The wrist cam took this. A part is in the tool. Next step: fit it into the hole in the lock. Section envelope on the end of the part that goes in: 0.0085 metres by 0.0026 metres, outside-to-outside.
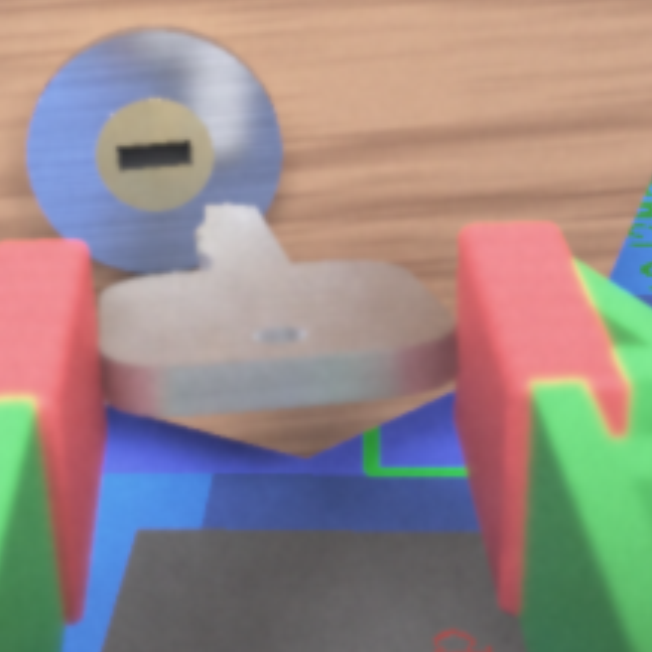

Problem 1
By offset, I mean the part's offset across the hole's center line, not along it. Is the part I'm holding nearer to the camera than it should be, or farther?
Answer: It's farther than it should be.

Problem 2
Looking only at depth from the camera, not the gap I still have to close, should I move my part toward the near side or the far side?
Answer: Toward the near side.

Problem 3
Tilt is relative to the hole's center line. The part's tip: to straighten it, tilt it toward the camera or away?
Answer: Toward, by 11°.

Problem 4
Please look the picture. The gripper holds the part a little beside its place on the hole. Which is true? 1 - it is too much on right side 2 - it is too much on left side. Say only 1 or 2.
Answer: 1

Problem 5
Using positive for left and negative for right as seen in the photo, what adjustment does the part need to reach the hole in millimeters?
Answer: +7 mm

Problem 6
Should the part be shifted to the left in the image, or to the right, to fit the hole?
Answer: It should be shifted to the left.

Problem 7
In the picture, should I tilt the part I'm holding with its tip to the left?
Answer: No

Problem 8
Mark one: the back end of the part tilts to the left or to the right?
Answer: right

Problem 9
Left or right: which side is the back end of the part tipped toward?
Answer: Right
